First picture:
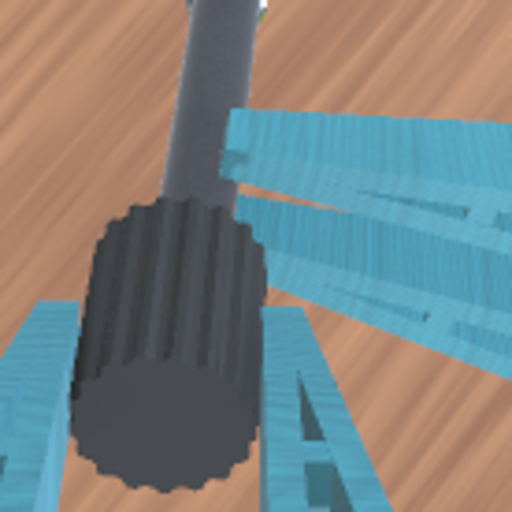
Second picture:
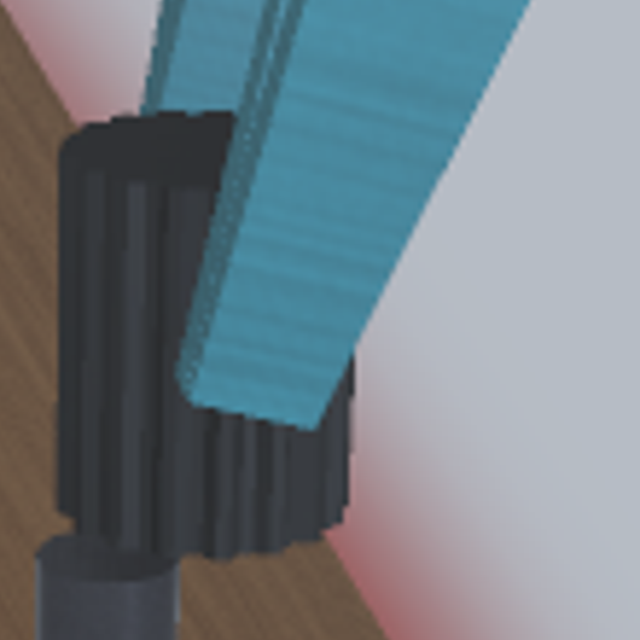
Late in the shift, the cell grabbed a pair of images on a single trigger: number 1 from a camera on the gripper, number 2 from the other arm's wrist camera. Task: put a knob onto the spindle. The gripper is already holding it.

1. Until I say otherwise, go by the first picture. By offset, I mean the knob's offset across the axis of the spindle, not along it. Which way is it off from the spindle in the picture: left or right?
Left
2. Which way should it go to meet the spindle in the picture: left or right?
Right
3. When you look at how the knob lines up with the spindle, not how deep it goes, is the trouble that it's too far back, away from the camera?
No
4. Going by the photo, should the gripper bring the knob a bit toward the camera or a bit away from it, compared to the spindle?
A bit away from the camera, 5.5 mm.
